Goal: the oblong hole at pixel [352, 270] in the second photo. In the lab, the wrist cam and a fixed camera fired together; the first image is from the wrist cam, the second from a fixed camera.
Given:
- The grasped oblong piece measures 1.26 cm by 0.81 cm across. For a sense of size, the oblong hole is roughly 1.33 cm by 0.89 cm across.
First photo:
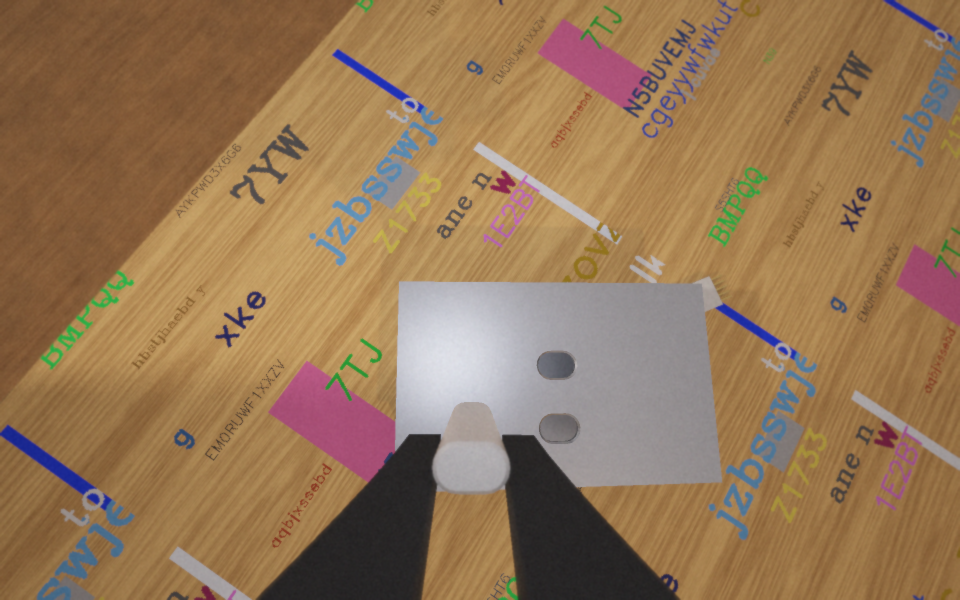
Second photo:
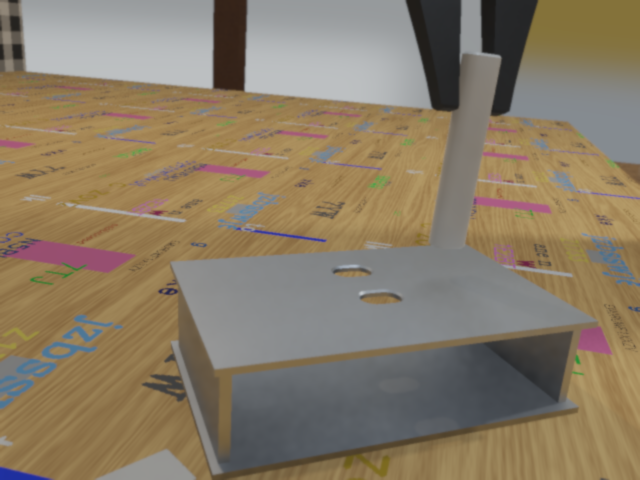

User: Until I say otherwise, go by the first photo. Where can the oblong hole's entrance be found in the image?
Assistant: [559, 428]

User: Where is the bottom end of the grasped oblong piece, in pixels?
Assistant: [471, 415]

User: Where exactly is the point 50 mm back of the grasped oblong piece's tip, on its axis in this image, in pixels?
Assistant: [471, 451]

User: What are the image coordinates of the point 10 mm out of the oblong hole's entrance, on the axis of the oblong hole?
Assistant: [568, 433]

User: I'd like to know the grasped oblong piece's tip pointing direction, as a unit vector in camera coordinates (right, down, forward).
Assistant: [-0.01, 0.15, 0.99]

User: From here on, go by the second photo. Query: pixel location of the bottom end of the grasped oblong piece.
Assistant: [446, 245]

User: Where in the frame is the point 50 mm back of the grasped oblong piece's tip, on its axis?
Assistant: [474, 93]

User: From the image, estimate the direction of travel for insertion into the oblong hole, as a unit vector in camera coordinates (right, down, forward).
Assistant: [-0.07, 0.95, 0.31]

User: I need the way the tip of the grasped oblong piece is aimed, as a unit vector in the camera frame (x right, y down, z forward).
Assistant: [-0.12, 0.95, 0.28]

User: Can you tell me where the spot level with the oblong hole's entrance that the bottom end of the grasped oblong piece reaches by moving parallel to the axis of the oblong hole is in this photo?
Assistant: [442, 271]

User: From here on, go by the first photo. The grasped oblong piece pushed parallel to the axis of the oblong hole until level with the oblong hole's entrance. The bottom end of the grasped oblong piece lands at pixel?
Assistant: [470, 411]

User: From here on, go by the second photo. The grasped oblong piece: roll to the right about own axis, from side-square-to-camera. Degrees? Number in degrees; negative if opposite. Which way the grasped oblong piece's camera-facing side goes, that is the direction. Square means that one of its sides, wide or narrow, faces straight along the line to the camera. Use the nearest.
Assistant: 34

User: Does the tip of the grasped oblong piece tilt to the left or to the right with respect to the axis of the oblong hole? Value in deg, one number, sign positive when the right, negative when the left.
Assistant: -3

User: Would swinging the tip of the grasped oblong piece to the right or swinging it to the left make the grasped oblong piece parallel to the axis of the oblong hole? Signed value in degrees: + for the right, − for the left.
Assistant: 3

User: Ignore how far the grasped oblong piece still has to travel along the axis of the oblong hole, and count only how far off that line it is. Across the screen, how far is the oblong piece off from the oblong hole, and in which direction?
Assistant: 29.7 mm to the right

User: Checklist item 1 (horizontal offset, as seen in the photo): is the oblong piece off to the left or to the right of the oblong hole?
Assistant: Right

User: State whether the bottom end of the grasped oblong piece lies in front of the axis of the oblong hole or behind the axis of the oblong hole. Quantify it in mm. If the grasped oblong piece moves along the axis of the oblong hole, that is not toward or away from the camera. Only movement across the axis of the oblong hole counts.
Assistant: behind, 9.9 mm

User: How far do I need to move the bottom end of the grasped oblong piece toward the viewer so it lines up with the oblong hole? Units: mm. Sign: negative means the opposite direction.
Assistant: 9.9

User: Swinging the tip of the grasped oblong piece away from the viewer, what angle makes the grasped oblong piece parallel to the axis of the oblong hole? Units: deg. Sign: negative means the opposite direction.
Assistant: 2

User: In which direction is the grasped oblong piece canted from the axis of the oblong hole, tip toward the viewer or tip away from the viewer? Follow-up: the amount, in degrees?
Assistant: toward, 2 degrees
